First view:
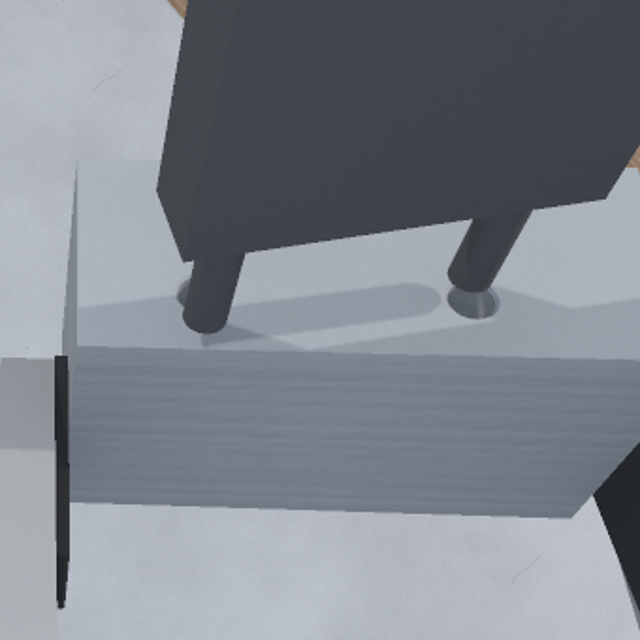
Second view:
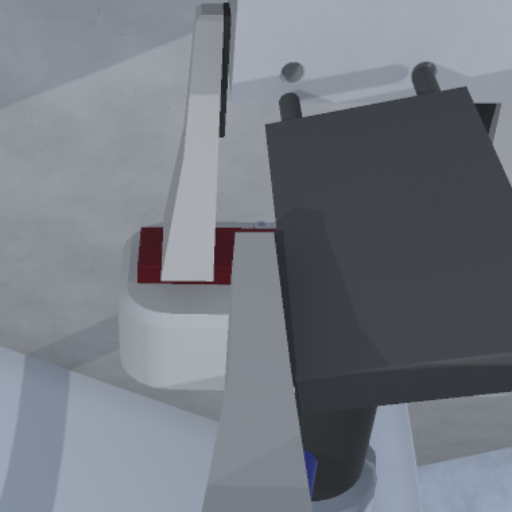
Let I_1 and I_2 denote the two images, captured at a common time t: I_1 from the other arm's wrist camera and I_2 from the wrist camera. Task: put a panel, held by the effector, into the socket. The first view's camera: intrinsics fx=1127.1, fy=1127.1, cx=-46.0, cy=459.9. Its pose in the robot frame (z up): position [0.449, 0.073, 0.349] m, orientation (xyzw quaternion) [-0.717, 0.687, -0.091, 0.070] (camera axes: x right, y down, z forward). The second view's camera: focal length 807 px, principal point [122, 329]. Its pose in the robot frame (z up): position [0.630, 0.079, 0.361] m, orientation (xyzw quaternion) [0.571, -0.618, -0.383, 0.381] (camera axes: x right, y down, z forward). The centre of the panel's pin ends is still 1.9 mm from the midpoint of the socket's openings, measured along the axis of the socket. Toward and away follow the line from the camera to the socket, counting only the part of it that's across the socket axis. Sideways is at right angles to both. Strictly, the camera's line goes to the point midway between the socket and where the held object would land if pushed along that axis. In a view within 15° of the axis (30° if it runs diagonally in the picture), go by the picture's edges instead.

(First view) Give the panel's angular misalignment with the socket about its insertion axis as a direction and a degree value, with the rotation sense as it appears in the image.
anticlockwise 13 deg
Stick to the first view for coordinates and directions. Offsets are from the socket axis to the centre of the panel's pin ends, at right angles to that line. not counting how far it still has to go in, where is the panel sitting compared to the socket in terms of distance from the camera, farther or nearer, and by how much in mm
nearer, 2.3 mm
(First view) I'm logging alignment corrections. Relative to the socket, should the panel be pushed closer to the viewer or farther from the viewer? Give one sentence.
It should be pushed farther from the viewer.
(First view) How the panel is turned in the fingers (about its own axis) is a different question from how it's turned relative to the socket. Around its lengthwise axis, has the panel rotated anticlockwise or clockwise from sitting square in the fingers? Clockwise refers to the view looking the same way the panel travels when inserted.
anticlockwise
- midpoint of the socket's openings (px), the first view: [335, 296]
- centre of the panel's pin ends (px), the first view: [336, 300]
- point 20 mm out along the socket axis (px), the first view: [393, 147]
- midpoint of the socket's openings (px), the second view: [357, 73]
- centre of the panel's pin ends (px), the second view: [354, 87]
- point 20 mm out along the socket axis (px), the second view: [372, 124]
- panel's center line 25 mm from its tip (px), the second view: [371, 154]
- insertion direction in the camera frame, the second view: [0.06, -0.73, 0.69]
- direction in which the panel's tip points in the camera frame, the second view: [0.06, -0.73, 0.69]
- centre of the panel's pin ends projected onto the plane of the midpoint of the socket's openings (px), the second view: [352, 82]
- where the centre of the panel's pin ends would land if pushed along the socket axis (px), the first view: [331, 312]
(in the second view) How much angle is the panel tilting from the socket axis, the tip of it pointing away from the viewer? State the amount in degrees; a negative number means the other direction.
0
